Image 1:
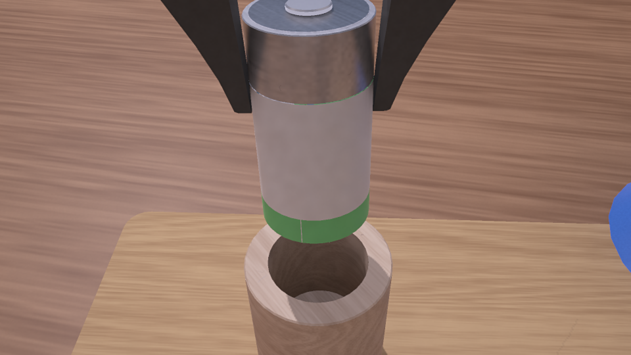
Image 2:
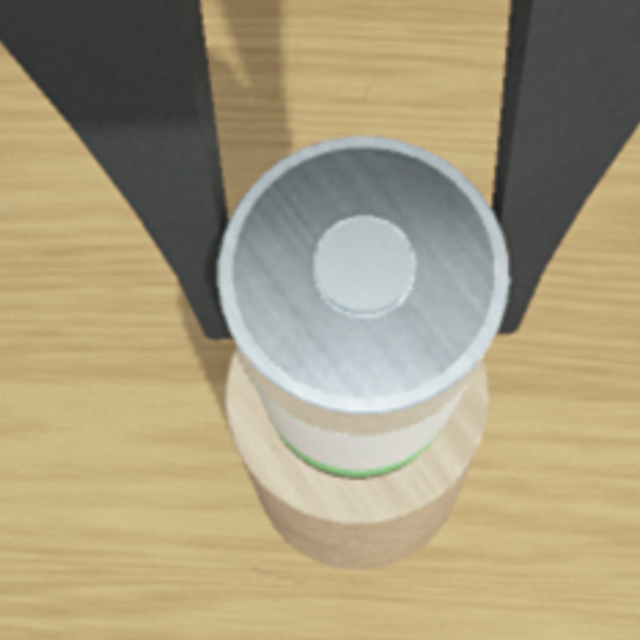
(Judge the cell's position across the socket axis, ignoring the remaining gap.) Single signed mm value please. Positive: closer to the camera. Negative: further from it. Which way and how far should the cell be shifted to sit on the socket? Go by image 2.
-3.2
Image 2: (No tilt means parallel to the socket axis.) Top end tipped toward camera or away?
toward
